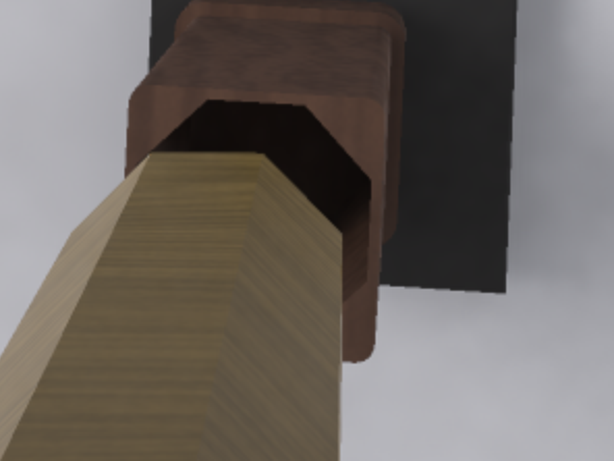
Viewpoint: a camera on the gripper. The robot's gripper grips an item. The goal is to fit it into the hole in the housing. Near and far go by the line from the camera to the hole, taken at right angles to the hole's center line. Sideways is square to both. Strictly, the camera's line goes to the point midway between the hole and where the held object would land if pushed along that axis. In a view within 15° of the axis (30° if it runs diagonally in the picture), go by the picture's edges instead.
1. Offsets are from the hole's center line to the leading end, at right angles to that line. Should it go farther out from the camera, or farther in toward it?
Farther out from the camera, 2 mm.
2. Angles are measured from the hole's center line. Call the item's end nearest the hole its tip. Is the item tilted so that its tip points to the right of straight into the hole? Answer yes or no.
no
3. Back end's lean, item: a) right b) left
a
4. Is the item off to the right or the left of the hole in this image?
The left
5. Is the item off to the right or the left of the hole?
It's off to the left.
